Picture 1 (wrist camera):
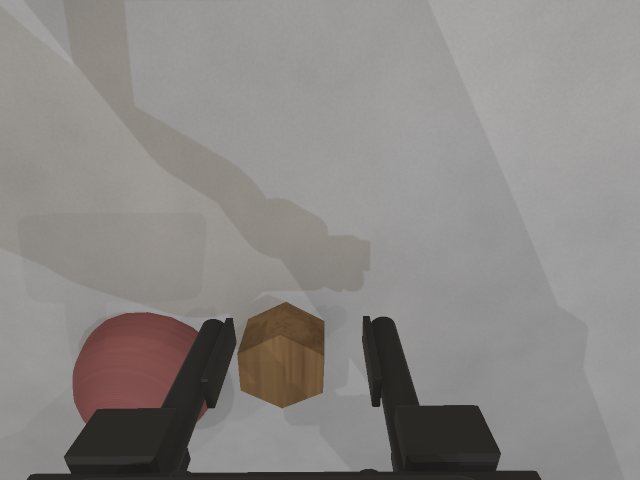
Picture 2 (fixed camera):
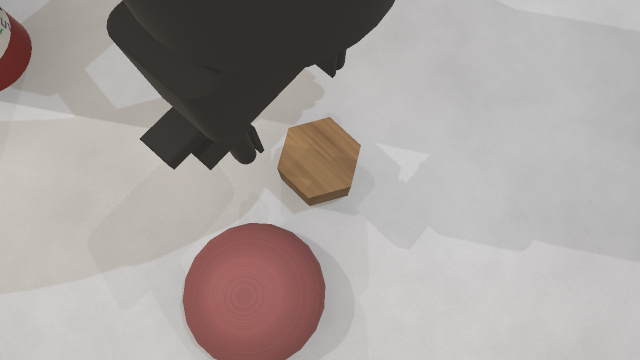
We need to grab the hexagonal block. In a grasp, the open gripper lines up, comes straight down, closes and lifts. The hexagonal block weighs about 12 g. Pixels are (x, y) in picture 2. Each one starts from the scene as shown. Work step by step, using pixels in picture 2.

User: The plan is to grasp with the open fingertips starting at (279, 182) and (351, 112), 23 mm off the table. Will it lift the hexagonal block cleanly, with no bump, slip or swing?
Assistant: Way in: clear.
Between the pads: nothing. They close 3 mm short of it.
Answer: No

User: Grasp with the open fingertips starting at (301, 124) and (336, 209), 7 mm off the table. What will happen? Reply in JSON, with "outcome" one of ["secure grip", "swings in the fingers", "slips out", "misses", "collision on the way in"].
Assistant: Way in: clear.
The fingers overlap it by 14 mm from their tips.
Width at the pads: 33 mm
Once gripped, the pads press on it about 5° from head-on.
Weight: about 12 g
Center of mass: (319, 163), 0 mm horizontally from the middle of where it's gripped
The pads can hold that.
Answer: {"outcome": "secure grip"}

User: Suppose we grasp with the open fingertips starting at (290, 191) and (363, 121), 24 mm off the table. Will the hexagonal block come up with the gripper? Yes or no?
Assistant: Way in: clear.
Between the pads: nothing. They close 3 mm short of it.
Answer: No

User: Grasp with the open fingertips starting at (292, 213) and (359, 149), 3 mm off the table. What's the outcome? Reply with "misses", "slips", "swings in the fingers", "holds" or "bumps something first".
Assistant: Way in: a finger hits the dome at (277, 231).
Answer: bumps something first
